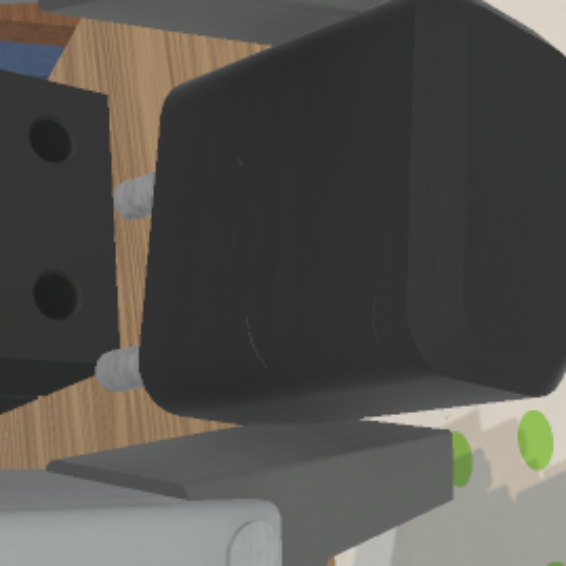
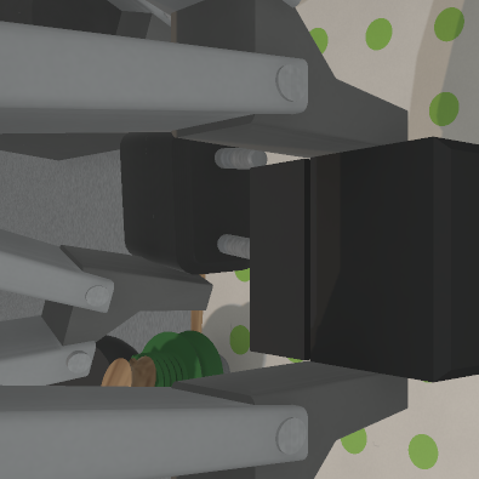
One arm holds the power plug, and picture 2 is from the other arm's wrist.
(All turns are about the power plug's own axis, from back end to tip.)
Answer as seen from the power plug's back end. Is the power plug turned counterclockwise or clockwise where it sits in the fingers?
clockwise

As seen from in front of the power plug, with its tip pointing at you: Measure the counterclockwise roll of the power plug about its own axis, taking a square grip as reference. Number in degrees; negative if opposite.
14

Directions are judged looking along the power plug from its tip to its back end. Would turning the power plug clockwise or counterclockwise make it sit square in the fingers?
clockwise

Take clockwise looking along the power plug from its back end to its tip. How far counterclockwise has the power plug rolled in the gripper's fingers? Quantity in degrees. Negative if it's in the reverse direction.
-14
